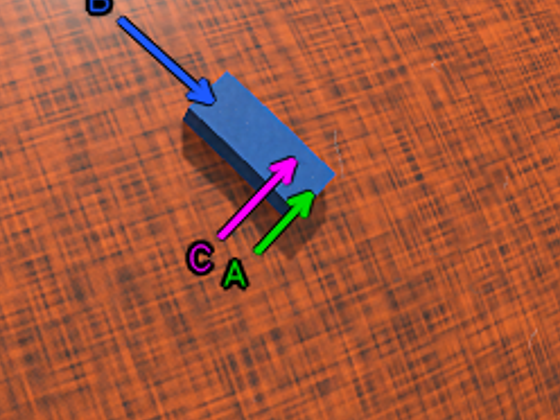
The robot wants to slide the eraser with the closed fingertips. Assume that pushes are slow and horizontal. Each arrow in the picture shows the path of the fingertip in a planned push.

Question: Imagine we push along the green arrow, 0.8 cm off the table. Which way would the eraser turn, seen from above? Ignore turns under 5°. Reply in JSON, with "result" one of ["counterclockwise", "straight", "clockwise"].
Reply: {"result": "counterclockwise"}
